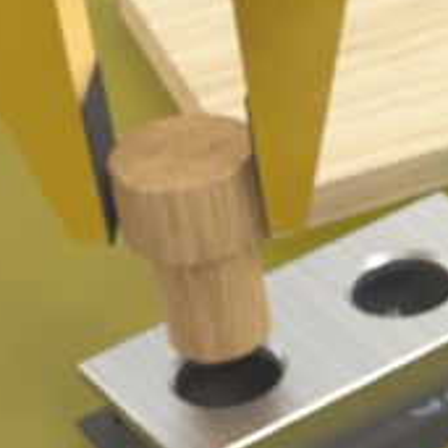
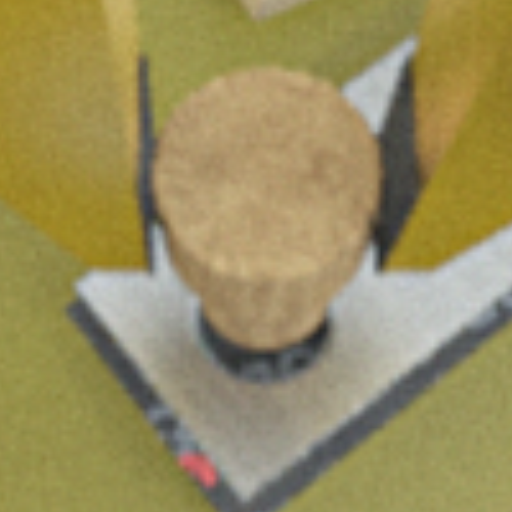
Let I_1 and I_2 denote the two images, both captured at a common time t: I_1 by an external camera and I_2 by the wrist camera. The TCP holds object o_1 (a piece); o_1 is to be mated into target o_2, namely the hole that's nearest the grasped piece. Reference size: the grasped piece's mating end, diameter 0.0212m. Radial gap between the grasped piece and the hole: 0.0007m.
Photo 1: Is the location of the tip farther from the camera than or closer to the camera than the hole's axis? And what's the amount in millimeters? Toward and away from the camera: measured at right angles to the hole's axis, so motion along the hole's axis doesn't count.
farther, 1.7 mm

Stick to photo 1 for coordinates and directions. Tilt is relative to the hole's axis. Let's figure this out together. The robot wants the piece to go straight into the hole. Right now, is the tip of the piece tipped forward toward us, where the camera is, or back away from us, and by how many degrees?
Forward toward us, 3 degrees.
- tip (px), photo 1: (222, 338)
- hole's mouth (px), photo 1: (227, 370)
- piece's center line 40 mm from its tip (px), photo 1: (186, 169)
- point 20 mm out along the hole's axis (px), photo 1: (211, 290)
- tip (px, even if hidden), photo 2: (264, 289)
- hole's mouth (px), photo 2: (264, 311)
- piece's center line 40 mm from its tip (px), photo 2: (266, 183)
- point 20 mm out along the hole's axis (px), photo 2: (267, 273)
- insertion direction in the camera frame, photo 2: [0.02, 0.33, 0.94]
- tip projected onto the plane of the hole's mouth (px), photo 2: (263, 301)
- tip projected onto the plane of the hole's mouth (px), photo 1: (227, 365)
